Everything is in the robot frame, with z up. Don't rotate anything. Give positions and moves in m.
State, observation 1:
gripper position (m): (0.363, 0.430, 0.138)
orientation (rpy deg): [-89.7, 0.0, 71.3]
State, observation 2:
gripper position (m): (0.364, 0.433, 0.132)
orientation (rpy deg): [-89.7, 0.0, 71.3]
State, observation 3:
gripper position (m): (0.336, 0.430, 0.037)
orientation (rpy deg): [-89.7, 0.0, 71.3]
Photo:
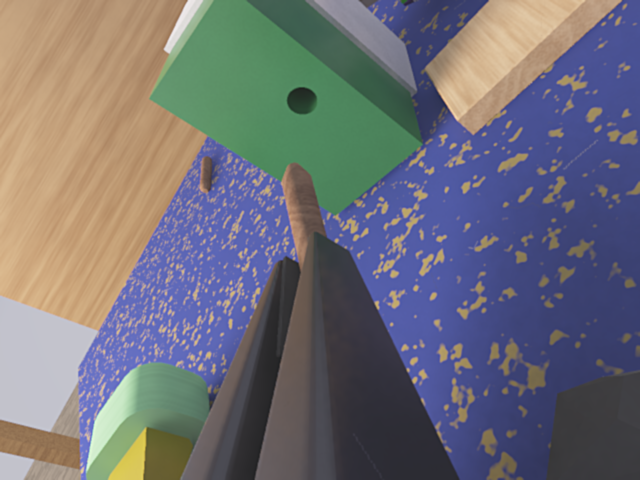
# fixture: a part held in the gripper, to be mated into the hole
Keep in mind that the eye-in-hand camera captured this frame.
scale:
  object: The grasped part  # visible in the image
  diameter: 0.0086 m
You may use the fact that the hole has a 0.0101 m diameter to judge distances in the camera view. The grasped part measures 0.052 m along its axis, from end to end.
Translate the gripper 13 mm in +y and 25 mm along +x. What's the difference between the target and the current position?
(0.025, 0.013, 0.000)
